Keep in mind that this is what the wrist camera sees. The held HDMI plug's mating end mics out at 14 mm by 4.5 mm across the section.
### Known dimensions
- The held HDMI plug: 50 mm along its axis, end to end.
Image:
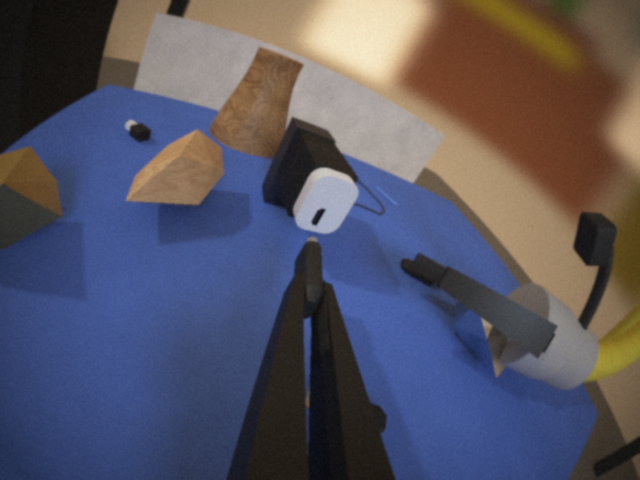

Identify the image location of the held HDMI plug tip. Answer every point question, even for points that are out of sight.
[308, 245]

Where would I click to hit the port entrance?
[317, 216]

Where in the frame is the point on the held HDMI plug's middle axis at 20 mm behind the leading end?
[307, 267]

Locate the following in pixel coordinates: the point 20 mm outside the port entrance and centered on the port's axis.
[324, 235]

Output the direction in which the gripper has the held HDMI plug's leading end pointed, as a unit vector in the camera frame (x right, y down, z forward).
[-0.04, -0.55, 0.83]

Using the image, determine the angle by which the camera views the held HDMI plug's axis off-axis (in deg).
34.9

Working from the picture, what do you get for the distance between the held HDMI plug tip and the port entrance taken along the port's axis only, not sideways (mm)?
33.4

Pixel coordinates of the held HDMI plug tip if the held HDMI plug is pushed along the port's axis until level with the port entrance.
[298, 211]

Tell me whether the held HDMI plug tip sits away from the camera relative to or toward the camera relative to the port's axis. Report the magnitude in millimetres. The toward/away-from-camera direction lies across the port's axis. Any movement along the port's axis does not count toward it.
9.9 mm toward

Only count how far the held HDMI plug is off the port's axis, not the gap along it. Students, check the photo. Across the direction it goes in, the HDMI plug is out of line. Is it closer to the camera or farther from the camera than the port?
Closer

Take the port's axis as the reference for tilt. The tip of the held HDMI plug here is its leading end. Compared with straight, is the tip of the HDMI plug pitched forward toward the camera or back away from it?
The tip is pitched back away from the camera.

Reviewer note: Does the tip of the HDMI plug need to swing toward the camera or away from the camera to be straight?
The tip needs to swing 12.0° toward the camera.

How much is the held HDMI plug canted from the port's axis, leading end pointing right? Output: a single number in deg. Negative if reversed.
+9.5

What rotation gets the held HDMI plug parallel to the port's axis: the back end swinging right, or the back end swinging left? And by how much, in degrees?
9.5° right

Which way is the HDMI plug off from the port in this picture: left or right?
left

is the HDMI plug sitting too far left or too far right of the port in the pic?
too far left
